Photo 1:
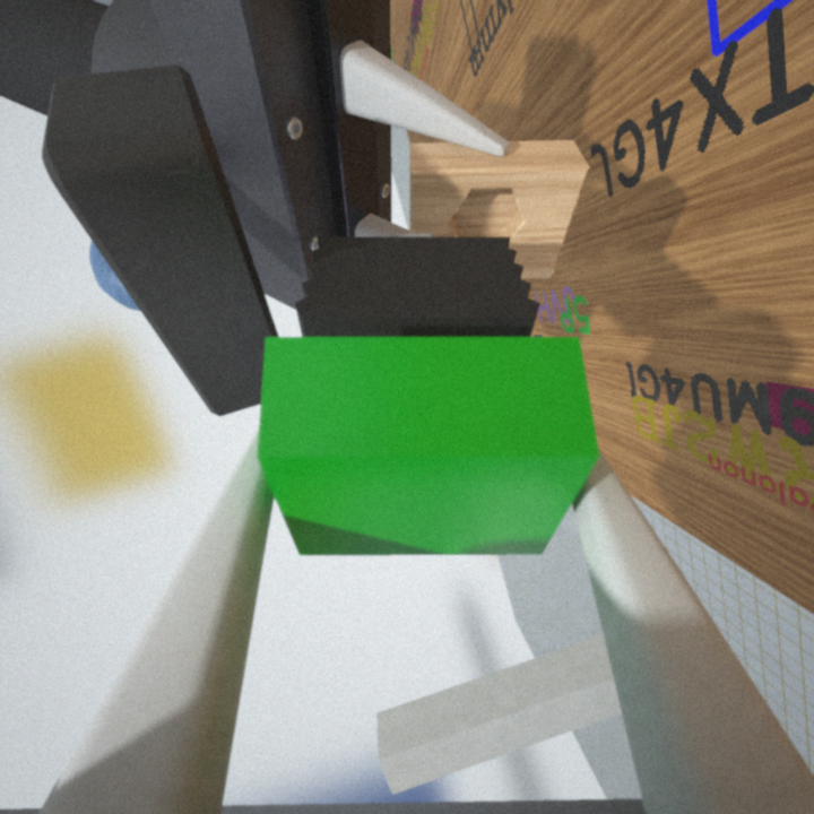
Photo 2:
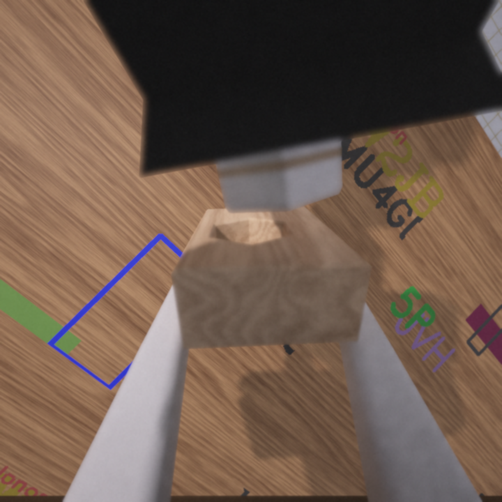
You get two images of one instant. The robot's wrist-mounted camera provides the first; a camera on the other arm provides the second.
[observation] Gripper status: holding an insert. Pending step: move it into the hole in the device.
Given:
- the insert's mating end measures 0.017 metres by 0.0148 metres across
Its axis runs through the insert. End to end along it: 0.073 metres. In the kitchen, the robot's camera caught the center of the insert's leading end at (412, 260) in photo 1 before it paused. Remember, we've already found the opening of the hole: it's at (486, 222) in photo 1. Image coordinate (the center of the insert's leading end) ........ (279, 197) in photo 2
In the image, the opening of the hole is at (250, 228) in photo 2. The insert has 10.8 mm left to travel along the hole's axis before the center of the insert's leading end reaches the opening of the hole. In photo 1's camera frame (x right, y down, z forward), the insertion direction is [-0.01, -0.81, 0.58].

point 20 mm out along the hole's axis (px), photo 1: (497, 268)
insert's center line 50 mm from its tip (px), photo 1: (418, 394)
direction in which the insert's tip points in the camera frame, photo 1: [-0.01, -0.72, 0.69]
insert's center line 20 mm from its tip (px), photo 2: (257, 20)
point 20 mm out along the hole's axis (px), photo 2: (247, 134)
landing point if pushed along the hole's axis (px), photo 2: (277, 265)
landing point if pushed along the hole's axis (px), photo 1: (411, 236)
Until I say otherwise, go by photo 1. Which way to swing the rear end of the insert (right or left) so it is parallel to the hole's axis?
left
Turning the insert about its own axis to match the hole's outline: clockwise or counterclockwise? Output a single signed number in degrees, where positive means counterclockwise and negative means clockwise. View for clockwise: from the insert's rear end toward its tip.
1
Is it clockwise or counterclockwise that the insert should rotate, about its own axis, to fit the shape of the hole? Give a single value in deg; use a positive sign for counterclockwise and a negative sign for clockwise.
1
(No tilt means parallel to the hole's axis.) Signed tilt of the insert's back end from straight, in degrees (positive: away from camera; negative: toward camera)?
-8°
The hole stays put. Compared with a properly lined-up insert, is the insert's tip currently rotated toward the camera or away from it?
The tip is rotated 8° away from the camera.
